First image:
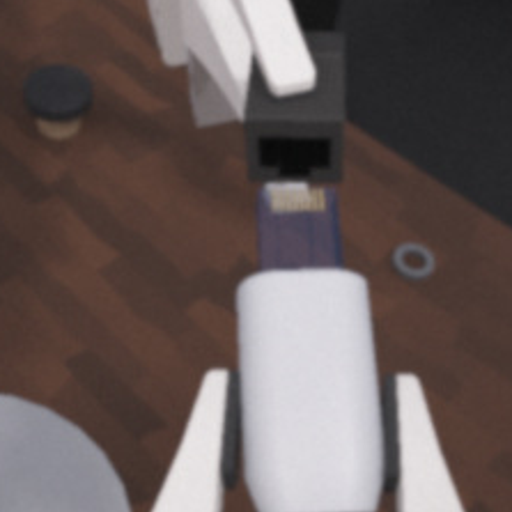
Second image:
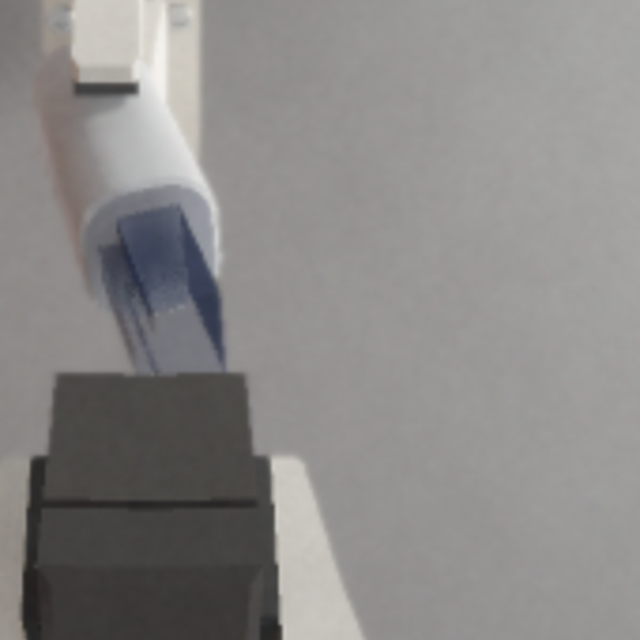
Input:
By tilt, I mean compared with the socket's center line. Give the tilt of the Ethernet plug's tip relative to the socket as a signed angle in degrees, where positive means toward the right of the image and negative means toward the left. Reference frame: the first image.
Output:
-5.7°
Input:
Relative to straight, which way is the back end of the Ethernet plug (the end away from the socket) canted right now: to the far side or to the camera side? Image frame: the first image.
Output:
Far side
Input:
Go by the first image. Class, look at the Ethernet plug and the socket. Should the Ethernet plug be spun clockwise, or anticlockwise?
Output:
anticlockwise
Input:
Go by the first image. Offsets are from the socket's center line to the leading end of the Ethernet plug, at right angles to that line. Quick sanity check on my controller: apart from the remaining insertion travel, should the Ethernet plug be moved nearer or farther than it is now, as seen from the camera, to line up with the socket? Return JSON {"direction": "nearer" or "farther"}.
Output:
{"direction": "farther"}
